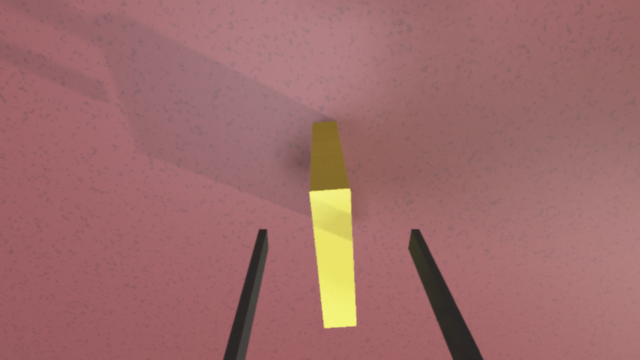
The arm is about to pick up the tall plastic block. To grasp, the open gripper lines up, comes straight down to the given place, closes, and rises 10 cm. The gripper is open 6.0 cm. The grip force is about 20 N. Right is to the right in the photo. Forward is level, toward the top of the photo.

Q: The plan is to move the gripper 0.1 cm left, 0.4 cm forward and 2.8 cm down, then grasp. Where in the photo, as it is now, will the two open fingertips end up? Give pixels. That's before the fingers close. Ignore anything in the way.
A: (272, 197) and (393, 197)

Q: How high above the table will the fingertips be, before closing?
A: 4.4 cm

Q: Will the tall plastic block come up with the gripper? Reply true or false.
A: true

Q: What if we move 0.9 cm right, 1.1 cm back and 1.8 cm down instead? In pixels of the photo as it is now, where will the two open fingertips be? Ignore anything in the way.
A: (293, 234) and (415, 234)

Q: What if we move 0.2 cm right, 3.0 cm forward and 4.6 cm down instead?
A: (279, 135) and (396, 135)

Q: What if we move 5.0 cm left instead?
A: (148, 239) and (290, 239)

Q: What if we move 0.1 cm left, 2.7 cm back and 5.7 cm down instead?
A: (282, 217) and (378, 217)

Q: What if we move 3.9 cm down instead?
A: (277, 193) and (390, 194)

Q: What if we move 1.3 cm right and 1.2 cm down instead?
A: (300, 222) and (431, 222)
